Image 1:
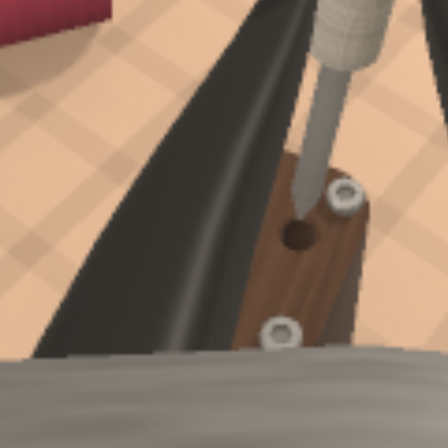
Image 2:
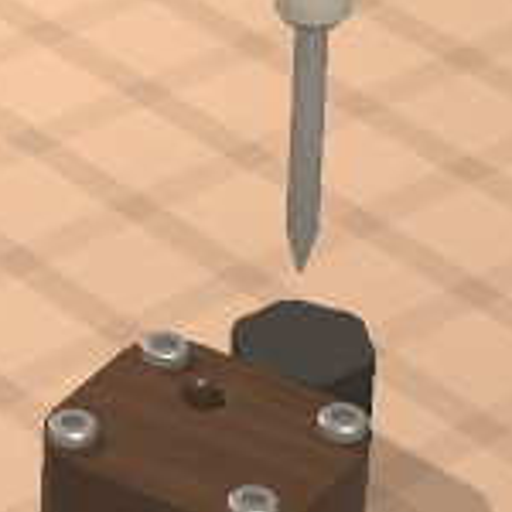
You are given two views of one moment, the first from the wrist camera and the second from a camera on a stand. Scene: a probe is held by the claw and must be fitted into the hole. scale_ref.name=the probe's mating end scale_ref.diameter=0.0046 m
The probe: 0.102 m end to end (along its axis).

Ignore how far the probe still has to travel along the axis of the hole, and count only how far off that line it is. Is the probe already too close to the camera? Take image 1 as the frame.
Yes

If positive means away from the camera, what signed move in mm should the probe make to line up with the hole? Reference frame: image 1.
+12 mm

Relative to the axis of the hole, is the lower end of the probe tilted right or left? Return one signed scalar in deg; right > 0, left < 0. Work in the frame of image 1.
-6

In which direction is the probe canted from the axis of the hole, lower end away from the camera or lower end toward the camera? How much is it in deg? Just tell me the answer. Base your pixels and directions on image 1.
toward, 2°

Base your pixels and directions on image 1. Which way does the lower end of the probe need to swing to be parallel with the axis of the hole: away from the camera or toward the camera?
away
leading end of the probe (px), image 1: (300, 218)
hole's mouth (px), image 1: (298, 233)
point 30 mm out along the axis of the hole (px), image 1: (305, 127)
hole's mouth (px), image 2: (204, 394)
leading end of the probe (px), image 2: (300, 272)
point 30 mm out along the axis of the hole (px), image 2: (215, 218)
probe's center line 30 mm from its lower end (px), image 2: (309, 77)
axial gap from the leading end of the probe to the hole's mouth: 24 mm
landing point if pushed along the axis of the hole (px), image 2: (290, 410)
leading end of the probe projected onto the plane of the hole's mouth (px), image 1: (294, 297)

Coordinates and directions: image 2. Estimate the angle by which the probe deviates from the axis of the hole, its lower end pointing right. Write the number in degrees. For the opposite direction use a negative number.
1
